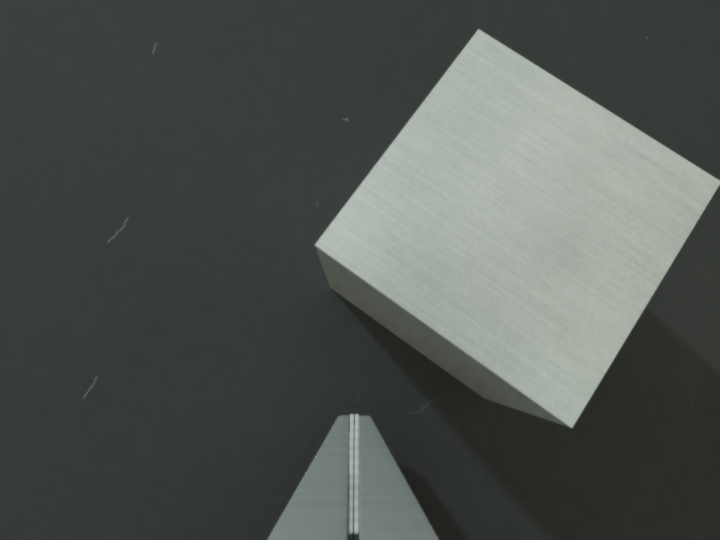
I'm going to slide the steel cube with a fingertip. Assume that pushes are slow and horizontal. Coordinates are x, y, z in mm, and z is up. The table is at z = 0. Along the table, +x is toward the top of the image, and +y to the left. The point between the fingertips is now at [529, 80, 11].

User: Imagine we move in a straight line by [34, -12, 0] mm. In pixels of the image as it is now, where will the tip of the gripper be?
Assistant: [397, 289]

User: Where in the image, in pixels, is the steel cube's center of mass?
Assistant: [481, 246]

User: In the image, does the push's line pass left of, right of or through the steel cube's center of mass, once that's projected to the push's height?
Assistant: Left of it

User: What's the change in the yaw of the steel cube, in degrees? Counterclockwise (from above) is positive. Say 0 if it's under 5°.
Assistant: -11
